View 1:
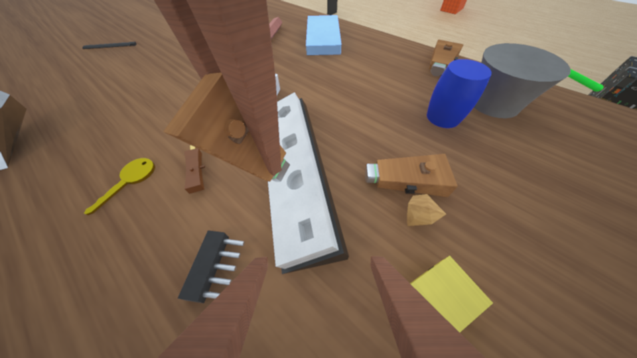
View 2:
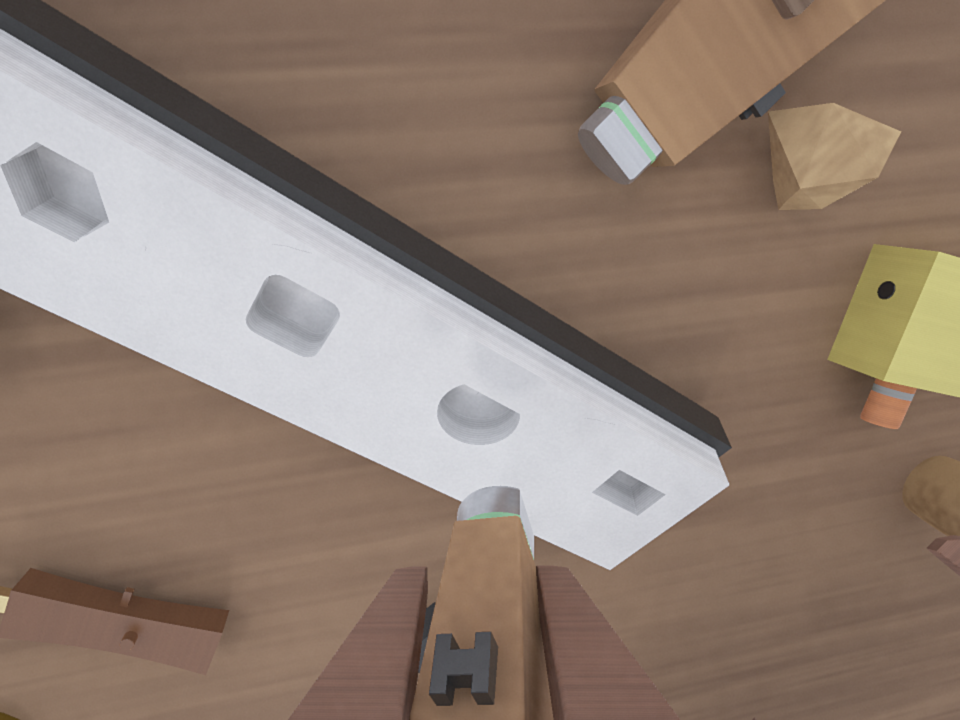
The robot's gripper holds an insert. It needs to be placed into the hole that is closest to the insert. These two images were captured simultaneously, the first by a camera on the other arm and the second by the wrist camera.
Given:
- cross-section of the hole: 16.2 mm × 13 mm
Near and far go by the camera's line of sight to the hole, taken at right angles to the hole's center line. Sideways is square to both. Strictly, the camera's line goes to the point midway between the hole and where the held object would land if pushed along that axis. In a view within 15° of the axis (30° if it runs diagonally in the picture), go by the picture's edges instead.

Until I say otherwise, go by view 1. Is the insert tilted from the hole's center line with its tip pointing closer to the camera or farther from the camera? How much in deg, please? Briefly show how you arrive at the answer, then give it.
If it were straight, the insert would be seen about 46° from end-on
It's seen about 48° from end-on
Its tail end leans 48 - 46 = 2° farther from the camera, so its tip points closer to the camera
Answer: closer, 2°

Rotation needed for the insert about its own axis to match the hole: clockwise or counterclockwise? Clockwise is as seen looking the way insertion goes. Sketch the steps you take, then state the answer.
Across its tip, its midline runs from (275, 181) to (286, 162)
Matched to the hole, that would run from (282, 180) to (280, 163)
So it's rolled about 43° clockwise
Answer: counterclockwise

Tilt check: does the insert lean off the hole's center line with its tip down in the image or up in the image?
up

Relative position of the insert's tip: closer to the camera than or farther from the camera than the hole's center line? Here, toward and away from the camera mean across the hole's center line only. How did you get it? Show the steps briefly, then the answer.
View 1: tip at (281, 171), hole at (296, 179)
View 2: tip at (502, 512), hole at (478, 415)
Let g be the gap along the axis, d the offset away from view 1's camera, and s the offset downward in view 1
s ≈ 3.0 mm
In view 1 it looks 10.1 mm out along the axis: 0.67 g + 0.75 d - 0.01 s = 10.1
In view 2 it looks 4.8 mm across the axis (right is positive): -1.0 d - 0.04 s = 4.8
Solving: g = 20.6 mm, d = -4.9 mm
Answer: closer
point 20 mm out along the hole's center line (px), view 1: (281, 165)
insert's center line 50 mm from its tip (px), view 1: (215, 120)
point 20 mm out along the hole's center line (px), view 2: (474, 495)
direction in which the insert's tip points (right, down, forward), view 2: [0.07, -0.63, 0.77]
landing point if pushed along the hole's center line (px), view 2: (502, 428)
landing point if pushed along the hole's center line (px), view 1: (297, 186)

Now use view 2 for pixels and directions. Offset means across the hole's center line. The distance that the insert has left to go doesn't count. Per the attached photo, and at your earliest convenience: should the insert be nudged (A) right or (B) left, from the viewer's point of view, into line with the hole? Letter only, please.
B

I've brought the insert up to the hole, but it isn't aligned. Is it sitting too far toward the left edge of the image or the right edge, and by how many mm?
The right edge, 4.7 mm
